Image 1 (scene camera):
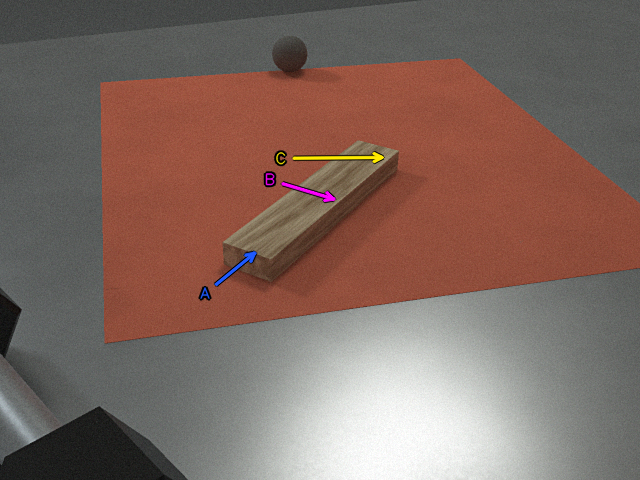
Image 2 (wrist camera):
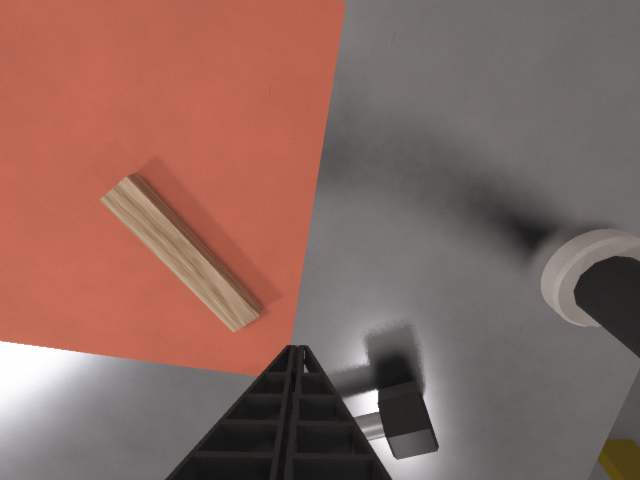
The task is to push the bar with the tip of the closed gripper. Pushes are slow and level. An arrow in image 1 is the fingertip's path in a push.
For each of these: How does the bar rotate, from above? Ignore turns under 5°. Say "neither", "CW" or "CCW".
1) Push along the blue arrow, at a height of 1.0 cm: neither
